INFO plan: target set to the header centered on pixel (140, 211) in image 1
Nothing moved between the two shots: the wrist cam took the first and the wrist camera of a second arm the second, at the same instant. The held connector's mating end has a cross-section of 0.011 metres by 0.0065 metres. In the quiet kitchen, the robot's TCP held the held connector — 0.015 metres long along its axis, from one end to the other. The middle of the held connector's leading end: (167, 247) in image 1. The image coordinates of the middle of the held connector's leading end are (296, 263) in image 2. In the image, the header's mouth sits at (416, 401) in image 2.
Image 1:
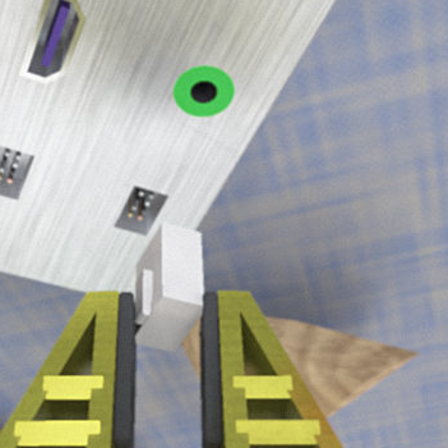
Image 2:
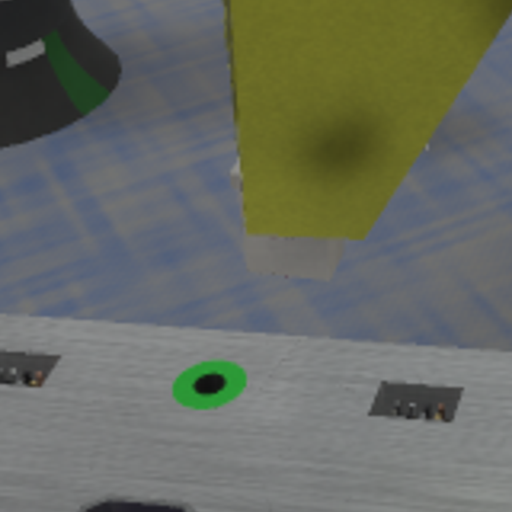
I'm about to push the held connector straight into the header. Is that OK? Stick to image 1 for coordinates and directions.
No. Tilt the held connector's tail end 3.5° toward the viewer, pivoting on its leading end. Move the held connector 5 mm to the left and 13 mm away from the viewer. Then guide it straight in.
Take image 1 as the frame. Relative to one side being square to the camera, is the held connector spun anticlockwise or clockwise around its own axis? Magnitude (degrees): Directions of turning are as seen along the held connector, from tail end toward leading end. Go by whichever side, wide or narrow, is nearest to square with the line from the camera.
23.1° clockwise
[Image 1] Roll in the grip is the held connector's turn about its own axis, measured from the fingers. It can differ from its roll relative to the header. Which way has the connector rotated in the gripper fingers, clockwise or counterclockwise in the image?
Clockwise
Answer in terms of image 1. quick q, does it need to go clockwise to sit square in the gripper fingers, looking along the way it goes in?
no
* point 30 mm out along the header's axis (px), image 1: (139, 337)
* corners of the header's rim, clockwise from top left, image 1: (134, 185), (169, 195), (146, 236), (113, 226)
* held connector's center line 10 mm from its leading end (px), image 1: (168, 298)
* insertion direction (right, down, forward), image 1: [-0.04, -0.69, 0.72]
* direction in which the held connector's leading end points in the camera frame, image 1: [-0.02, -0.74, 0.68]
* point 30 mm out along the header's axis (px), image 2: (393, 215)
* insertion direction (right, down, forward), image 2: [0.08, 0.84, 0.53]
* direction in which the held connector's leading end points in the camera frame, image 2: [0.01, 0.85, 0.53]
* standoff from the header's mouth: 22 mm
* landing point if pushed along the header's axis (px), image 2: (318, 395)
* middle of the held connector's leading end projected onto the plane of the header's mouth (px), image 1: (165, 159)
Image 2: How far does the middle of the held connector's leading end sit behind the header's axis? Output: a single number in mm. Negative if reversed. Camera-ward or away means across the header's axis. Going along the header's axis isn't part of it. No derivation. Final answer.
4
